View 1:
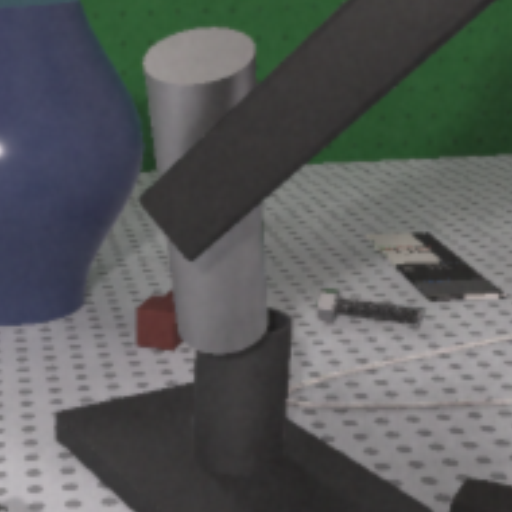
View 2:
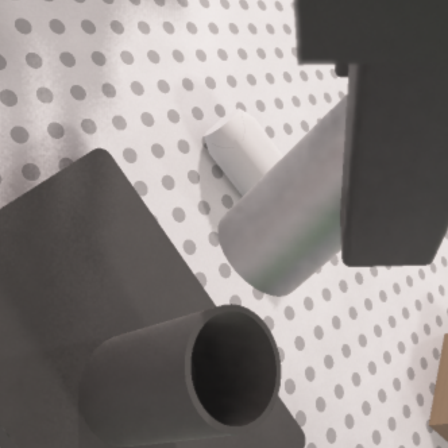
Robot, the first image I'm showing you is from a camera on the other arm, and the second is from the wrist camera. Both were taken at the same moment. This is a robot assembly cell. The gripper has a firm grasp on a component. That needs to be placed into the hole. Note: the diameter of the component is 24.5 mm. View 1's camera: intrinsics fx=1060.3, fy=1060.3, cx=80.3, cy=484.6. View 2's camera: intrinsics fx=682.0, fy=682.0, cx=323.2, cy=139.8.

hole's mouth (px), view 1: (244, 320)
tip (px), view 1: (222, 323)
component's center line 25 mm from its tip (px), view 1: (215, 248)
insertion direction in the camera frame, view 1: [0.03, 0.88, 0.47]
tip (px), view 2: (259, 252)
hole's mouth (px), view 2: (235, 366)
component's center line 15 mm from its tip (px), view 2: (300, 214)
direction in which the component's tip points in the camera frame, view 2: [-0.66, 0.64, 0.39]
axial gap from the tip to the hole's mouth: 7.6 mm
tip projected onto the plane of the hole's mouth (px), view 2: (238, 259)
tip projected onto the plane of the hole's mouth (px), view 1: (221, 349)
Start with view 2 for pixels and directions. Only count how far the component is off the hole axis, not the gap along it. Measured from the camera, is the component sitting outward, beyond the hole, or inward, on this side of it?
Outward
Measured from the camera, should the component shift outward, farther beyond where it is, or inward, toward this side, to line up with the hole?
Inward
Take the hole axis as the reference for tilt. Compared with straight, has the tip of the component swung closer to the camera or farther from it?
closer
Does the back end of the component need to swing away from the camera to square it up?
No
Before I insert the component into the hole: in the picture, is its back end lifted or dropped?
Lifted
